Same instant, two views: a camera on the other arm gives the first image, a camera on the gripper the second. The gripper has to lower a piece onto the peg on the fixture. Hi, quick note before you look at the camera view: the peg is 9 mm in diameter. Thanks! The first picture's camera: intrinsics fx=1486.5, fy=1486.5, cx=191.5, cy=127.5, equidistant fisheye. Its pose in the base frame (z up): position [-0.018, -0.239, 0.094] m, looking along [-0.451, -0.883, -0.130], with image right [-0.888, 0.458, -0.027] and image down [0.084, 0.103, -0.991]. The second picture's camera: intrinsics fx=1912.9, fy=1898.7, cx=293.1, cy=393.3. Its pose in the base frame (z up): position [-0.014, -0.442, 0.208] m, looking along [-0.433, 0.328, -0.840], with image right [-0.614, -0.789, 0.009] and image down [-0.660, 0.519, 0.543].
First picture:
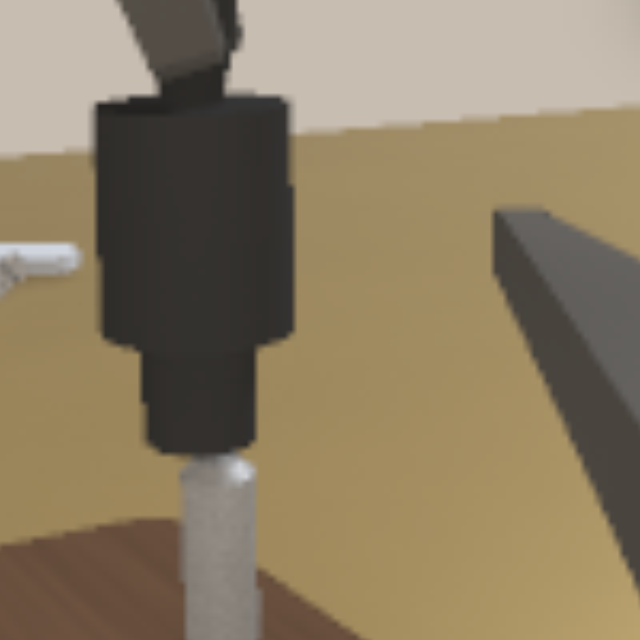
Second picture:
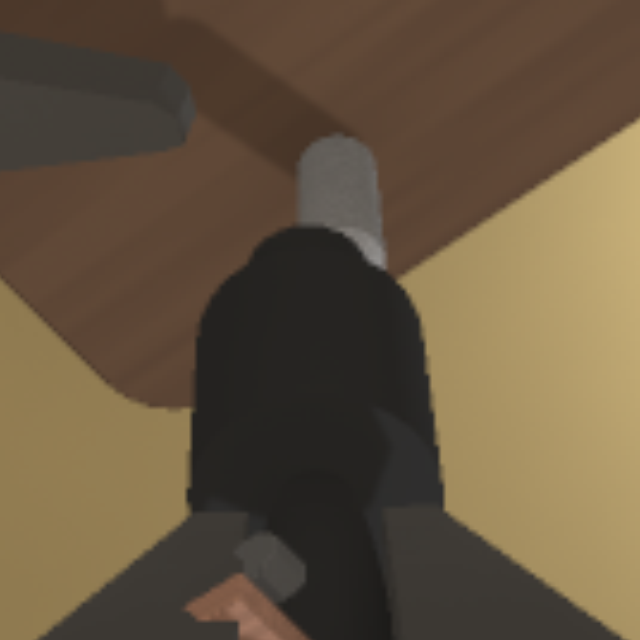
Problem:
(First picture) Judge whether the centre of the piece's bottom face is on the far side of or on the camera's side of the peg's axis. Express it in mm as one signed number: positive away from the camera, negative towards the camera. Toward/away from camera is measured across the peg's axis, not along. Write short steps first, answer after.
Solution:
The first picture: leading end at [200, 439], peg at [217, 457]
The second picture: leading end at [307, 279], peg at [343, 272]
Let g be the gap along the axis, d the offset away from the first picture's camera, and s the offset to the right in the first picture
s ≈ -2.0 mm
In the first picture it looks 2.2 mm out along the axis: 0.94 g + 0.35 d = 2.2
In the second picture it looks -3.7 mm across the axis (right is positive): 0.99 d + 0.11 s = -3.7
Solving: g = 3.6 mm, d = -3.5 mm
=> -3.5
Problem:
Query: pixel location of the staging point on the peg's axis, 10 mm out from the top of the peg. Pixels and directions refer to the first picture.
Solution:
[215, 378]
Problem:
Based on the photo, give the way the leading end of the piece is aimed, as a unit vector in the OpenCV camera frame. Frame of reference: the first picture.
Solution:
[0.03, 0.99, 0.13]
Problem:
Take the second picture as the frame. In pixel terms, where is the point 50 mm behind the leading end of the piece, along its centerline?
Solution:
[318, 581]
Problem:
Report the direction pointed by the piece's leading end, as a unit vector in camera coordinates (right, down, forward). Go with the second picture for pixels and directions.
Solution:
[-0.01, -0.54, 0.84]
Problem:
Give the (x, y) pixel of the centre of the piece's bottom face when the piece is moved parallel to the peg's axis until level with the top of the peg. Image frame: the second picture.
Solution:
[307, 262]
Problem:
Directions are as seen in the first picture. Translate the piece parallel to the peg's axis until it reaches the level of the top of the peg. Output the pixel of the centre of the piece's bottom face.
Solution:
[201, 468]
